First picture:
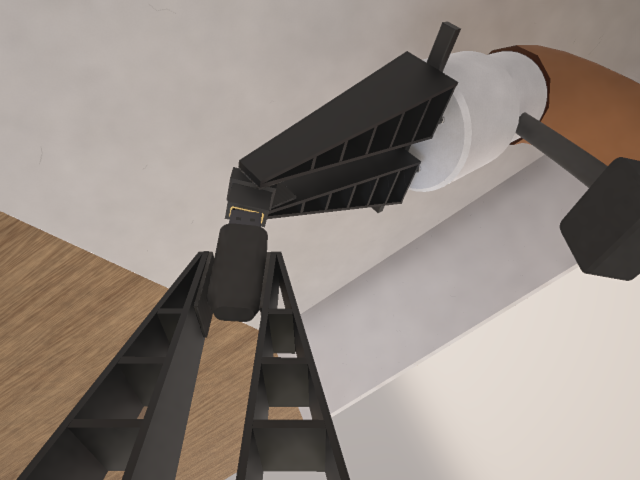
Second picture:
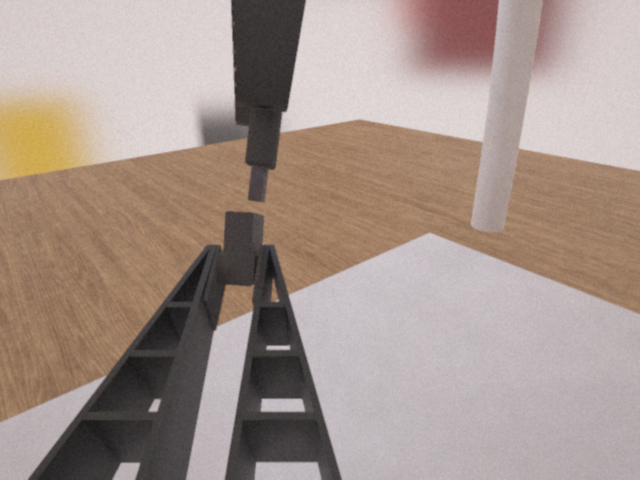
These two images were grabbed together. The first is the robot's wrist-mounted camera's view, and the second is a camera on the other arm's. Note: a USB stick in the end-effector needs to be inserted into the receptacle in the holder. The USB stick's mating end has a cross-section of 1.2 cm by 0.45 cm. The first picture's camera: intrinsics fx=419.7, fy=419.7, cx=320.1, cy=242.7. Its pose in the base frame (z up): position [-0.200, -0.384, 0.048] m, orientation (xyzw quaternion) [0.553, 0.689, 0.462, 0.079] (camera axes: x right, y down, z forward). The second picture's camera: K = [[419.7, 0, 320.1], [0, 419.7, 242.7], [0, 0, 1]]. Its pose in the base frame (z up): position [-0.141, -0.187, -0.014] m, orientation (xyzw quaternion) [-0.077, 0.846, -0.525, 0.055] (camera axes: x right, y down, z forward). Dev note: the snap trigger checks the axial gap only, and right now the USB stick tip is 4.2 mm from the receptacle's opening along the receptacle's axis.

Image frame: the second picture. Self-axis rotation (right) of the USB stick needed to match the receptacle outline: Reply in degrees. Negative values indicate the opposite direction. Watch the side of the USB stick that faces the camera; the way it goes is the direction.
-6
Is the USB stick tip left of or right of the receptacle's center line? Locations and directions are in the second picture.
right
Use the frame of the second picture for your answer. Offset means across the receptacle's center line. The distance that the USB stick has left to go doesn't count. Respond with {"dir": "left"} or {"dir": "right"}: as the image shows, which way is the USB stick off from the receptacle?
{"dir": "right"}
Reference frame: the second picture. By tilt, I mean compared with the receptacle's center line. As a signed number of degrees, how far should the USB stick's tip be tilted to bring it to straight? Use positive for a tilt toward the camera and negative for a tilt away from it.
+4°
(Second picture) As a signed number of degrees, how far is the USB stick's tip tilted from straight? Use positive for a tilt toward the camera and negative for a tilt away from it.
-4°
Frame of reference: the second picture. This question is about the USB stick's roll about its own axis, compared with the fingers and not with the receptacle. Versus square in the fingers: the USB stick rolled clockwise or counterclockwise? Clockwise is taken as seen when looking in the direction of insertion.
clockwise
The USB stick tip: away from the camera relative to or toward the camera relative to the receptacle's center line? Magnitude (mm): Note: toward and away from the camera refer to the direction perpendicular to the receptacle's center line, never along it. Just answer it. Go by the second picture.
1 mm toward
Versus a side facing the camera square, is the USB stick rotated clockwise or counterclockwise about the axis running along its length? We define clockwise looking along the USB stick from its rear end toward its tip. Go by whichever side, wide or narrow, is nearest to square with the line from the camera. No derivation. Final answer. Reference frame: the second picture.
clockwise
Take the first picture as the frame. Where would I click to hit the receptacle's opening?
[246, 215]
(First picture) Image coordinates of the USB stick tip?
[246, 215]
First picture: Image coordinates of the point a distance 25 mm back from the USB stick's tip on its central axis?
[241, 256]
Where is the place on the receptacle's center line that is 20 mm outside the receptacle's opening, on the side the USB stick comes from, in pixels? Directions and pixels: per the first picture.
[239, 248]
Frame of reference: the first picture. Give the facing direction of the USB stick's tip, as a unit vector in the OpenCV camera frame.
[-0.07, -0.63, 0.77]
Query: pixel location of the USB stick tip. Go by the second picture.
[256, 201]
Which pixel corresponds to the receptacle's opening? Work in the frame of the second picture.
[245, 213]
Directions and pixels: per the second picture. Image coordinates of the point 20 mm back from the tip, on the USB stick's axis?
[263, 142]
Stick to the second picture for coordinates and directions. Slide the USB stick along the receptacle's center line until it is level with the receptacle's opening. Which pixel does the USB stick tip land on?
[255, 213]
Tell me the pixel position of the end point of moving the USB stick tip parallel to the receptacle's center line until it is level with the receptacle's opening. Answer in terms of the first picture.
[247, 208]
